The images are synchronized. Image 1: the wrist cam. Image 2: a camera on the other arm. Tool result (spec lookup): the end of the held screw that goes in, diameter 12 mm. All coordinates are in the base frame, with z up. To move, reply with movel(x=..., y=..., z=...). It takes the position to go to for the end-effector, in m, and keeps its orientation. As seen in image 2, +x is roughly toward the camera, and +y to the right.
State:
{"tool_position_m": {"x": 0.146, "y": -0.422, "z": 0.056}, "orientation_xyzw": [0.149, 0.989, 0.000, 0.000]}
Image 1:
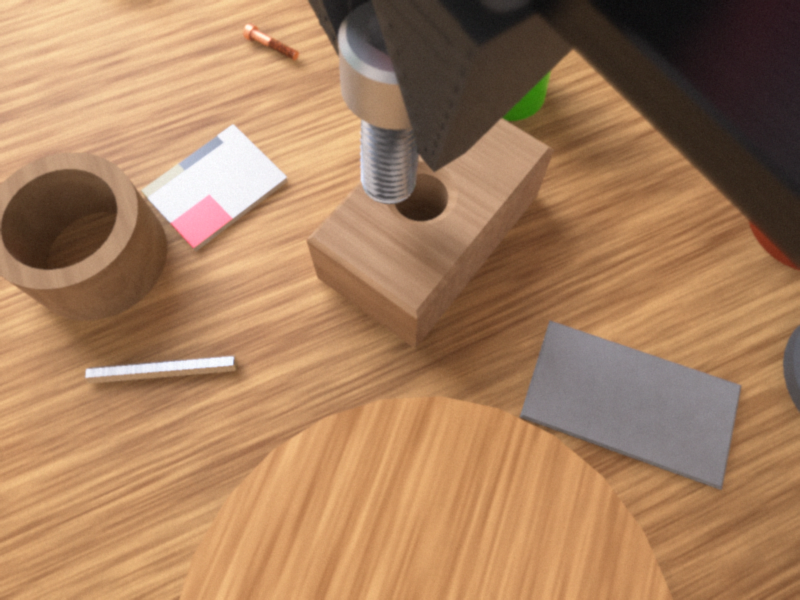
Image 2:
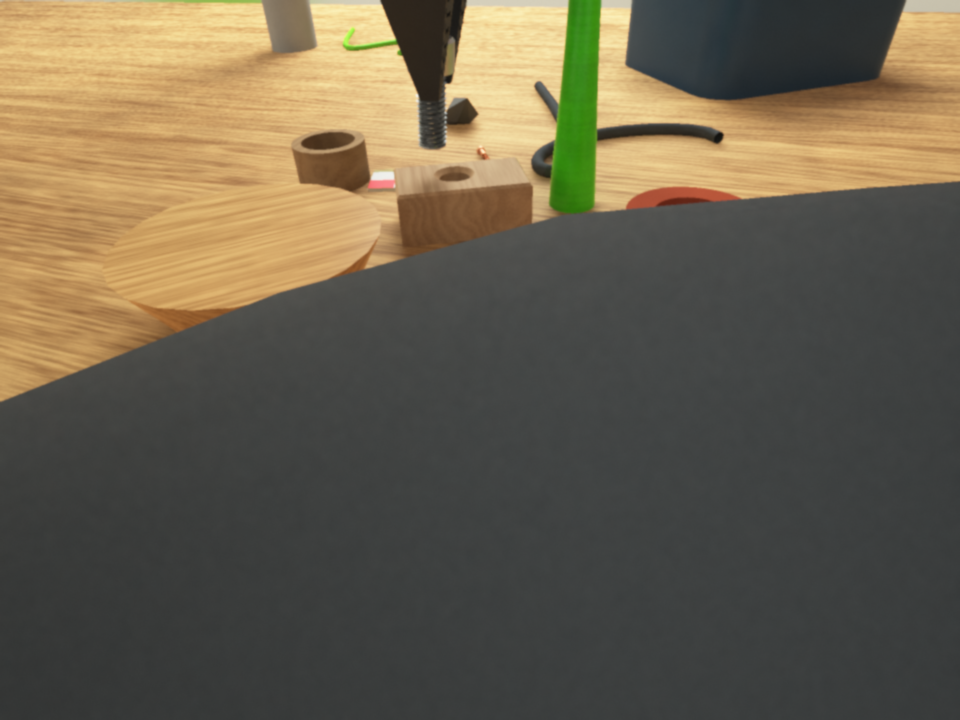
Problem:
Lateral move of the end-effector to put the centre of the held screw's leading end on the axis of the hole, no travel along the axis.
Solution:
movel(x=0.149, y=-0.414, z=0.056)
